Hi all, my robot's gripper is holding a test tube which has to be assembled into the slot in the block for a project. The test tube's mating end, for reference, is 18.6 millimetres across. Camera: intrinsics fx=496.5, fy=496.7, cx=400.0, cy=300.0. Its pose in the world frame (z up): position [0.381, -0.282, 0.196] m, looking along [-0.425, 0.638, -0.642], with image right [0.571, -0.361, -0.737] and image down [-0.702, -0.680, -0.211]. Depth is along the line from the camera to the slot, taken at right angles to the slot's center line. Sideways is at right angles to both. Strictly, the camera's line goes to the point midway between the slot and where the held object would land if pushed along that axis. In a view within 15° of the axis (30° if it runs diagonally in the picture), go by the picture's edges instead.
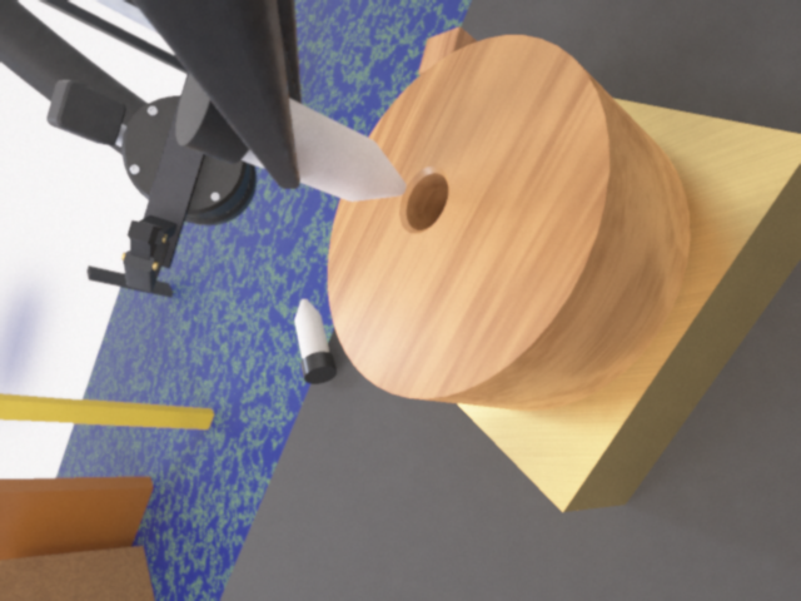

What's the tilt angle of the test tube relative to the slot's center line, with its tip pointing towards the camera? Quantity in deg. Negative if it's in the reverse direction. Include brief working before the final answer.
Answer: If it were straight, the test tube would be seen about 54° from end-on
It's seen about 52° from end-on
Its rear end leans 54 - 52 = 2° towards the camera, so its tip points away from the camera
Answer: -2
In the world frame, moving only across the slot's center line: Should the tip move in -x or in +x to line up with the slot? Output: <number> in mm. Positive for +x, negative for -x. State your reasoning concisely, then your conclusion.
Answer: Move down in the image ≈ 0.2 mm, along [-0.95, -0.32, 0.00]
Move away from the camera ≈ -2.3 mm, along [-0.32, 0.95, 0.00]
x: 0.2 × -0.95 + -2.3 × -0.32 = 0.5 mm
Answer: +0.5
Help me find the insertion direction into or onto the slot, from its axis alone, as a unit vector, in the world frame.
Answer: [0.00, 0.00, -1.00]
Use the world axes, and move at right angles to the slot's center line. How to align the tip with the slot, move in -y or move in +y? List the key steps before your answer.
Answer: Move down in the image ≈ 0.2 mm, along [-0.95, -0.32, 0.00]
Move away from the camera ≈ -2.3 mm, along [-0.32, 0.95, 0.00]
y: 0.2 × -0.32 + -2.3 × 0.95 = -2.2 mm
Answer: -y
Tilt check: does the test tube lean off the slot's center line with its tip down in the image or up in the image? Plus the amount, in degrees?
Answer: up, 2°
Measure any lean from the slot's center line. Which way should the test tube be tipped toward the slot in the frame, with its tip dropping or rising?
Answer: dropping
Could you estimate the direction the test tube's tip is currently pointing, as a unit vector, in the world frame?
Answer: [0.01, 0.05, -1.00]
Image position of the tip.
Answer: (401, 188)
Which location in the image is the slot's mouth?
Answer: (423, 199)
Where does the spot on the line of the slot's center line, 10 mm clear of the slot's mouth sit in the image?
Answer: (400, 188)
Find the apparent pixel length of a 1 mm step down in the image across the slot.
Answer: 3.2
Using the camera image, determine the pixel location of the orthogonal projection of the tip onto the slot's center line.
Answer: (404, 191)
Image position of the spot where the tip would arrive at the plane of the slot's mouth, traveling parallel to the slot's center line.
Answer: (419, 197)
